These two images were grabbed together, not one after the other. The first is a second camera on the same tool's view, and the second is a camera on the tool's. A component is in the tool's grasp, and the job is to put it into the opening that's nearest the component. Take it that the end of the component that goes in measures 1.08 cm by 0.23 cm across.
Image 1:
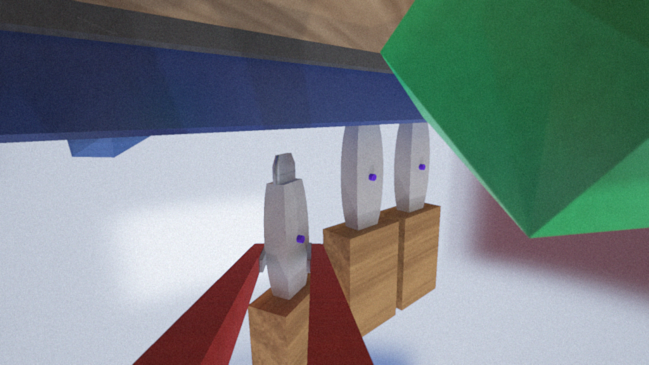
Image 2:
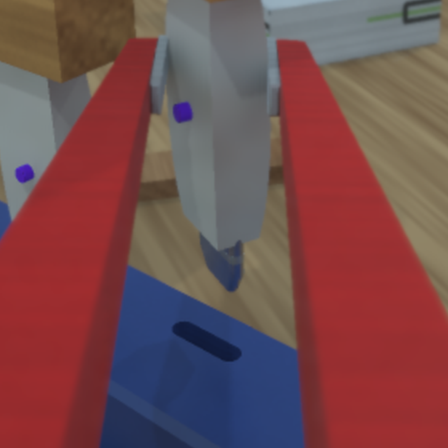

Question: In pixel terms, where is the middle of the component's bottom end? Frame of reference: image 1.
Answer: [283, 153]
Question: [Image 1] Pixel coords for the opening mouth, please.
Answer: [289, 126]
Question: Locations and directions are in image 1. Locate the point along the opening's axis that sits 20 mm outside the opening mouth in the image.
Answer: [292, 195]
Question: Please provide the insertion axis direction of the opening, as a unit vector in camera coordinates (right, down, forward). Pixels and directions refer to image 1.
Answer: [-0.02, -0.98, -0.22]
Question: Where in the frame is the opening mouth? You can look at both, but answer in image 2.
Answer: [206, 340]
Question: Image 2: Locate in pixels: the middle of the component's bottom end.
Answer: [222, 277]
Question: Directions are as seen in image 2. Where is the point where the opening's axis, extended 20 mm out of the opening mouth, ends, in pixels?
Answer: [201, 216]
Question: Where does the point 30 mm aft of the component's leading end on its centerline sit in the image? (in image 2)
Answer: [216, 78]
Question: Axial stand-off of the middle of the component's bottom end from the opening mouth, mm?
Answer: 8.0 mm
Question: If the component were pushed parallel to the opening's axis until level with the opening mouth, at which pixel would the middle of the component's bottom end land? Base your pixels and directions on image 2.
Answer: [223, 324]
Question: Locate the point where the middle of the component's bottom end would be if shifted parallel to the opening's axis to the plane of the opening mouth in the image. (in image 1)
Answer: [282, 126]
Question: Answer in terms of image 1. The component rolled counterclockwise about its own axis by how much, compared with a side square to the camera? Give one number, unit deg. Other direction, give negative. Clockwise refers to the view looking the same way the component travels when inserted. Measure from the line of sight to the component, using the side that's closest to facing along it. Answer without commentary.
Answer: +34
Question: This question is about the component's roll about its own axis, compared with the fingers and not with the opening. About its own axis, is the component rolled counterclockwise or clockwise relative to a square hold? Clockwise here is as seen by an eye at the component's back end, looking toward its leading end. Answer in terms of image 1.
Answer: Counterclockwise
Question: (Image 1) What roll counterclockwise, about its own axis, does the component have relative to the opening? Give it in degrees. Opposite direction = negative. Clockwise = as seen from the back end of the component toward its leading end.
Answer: -23
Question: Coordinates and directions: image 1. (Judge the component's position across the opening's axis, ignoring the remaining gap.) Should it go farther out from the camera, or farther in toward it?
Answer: Farther in toward the camera, 3.6 mm.
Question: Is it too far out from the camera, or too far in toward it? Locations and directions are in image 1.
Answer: Too far out from the camera, 3.6 mm.
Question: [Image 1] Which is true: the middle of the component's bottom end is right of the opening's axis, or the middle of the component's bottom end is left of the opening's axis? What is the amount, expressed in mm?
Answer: Left, 2.1 mm
